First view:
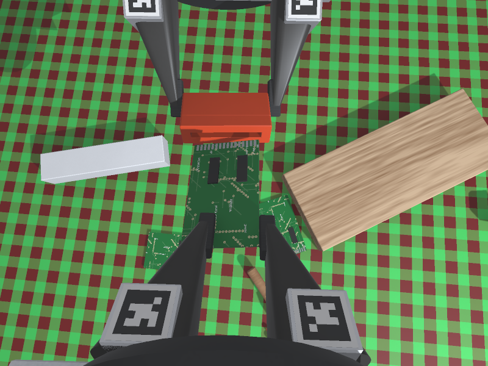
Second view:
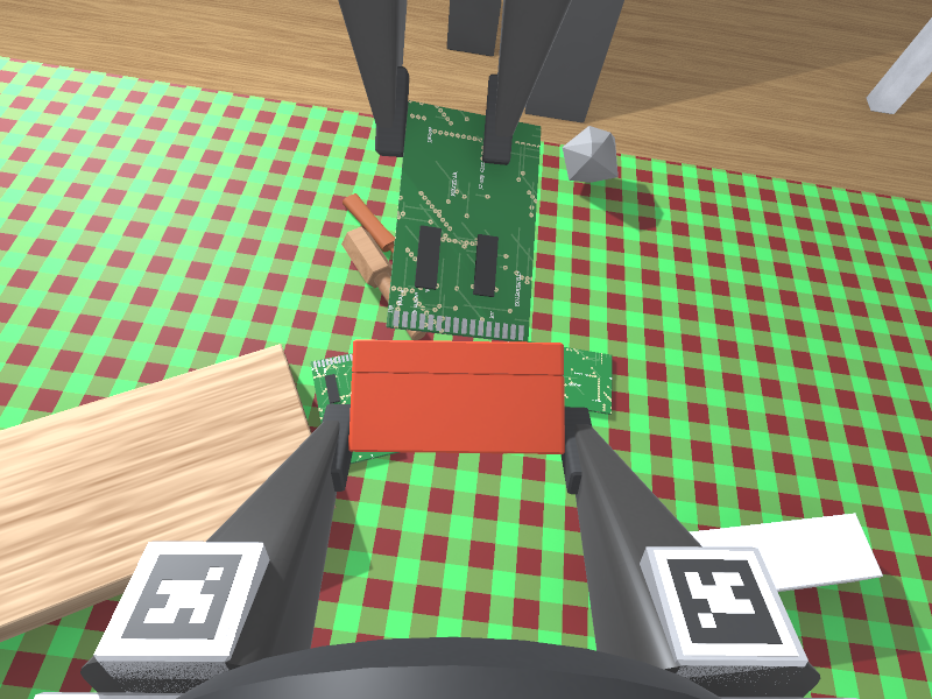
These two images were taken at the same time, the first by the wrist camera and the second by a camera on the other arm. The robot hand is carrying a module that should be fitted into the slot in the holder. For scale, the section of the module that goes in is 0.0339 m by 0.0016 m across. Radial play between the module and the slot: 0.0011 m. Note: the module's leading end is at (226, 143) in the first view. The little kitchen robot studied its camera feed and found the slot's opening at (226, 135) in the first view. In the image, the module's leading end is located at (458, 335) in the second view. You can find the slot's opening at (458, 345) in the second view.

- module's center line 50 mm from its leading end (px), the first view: (220, 234)
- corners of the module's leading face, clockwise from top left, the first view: (194, 144), (258, 139), (259, 141), (195, 146)
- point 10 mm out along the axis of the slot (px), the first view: (226, 150)
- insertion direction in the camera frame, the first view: [-0.04, -0.86, 0.51]
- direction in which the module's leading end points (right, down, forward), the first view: [0.03, -0.86, 0.52]
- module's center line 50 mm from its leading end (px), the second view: (474, 137)
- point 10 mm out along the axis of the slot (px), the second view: (459, 303)
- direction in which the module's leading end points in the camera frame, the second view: [-0.08, 0.99, -0.14]
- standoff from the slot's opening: 2.9 mm
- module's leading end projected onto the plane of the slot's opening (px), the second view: (458, 347)
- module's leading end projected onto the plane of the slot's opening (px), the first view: (226, 138)
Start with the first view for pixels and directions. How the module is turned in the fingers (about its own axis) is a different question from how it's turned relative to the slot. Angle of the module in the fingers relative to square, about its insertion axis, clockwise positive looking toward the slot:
-11.7°
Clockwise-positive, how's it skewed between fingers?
-11.7°
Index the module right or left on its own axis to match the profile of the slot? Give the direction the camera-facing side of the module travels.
right
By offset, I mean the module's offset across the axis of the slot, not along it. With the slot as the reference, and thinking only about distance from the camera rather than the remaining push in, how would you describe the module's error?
Further from the camera than the target
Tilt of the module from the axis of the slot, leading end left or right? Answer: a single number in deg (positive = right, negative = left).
3.6
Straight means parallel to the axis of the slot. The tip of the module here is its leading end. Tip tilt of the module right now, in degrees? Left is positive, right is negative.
-3.6°
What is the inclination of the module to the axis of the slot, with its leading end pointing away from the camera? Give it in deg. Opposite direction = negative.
0.1
